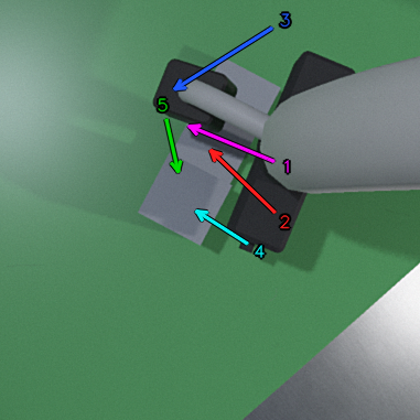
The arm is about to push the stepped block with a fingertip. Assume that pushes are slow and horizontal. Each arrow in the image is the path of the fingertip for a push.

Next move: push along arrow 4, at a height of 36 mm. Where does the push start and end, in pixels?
From [246, 243] to [197, 211]

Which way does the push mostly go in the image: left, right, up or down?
left

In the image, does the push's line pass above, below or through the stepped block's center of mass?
Below it

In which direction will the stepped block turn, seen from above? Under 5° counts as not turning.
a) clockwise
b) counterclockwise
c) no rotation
a
